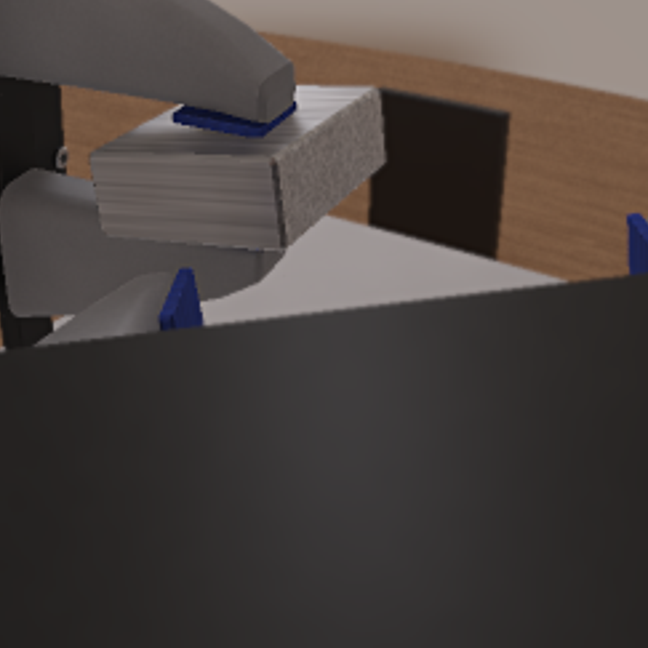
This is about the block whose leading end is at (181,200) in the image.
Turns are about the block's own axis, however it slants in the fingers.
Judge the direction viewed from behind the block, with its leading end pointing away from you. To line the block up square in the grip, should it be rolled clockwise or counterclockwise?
Counterclockwise
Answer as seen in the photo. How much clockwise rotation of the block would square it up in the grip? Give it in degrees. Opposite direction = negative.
10
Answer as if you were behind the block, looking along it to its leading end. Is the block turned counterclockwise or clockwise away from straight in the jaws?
Clockwise
